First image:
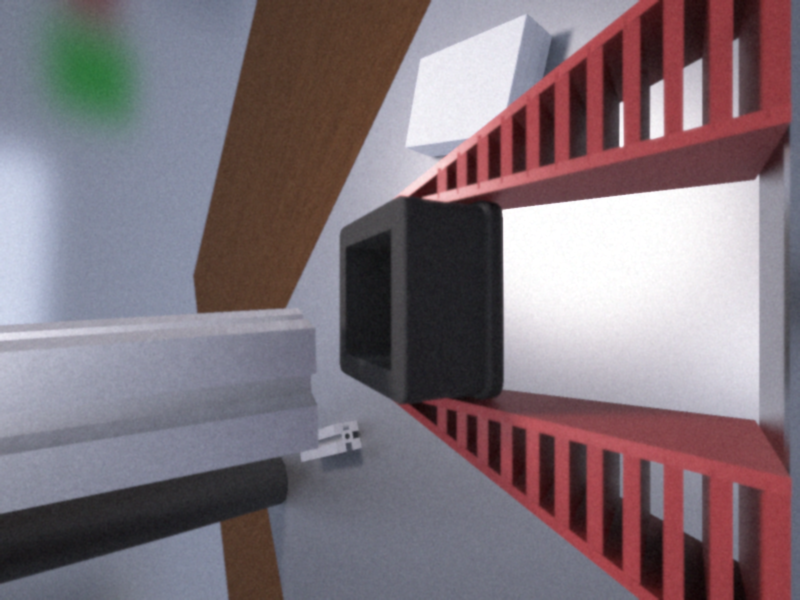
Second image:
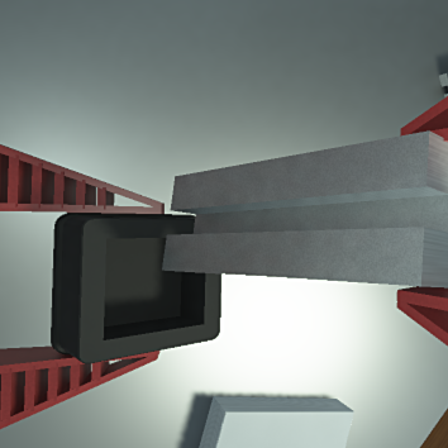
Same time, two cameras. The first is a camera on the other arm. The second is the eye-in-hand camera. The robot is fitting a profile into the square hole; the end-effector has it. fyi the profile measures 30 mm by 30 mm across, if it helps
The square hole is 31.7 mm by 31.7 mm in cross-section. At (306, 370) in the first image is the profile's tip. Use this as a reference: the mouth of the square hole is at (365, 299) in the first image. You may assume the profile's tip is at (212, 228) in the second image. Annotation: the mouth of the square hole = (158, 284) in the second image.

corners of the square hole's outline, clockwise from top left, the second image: (106, 238), (206, 236), (204, 324), (103, 340)
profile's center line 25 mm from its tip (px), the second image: (257, 226)
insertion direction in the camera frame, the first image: [0.89, 0.00, 0.45]
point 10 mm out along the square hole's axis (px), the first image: (327, 299)
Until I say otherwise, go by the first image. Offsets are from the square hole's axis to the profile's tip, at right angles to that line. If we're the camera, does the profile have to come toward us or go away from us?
toward us
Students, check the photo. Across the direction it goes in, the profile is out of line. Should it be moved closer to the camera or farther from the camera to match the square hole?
Closer
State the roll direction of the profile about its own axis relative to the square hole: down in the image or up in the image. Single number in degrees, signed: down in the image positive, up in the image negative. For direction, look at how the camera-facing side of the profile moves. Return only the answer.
8
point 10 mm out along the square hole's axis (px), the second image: (171, 288)
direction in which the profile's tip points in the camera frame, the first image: [0.92, -0.05, 0.39]
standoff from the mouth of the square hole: 12.3 mm
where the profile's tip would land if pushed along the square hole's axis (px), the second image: (196, 227)
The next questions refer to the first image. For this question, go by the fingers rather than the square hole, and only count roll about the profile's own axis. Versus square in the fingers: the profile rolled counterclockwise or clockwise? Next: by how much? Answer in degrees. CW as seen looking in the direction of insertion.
8° clockwise
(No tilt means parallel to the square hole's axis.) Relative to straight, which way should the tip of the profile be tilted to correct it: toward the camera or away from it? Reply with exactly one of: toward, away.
away
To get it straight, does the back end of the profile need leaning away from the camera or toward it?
Toward the camera
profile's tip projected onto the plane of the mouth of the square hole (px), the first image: (349, 366)
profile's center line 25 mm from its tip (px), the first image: (204, 382)
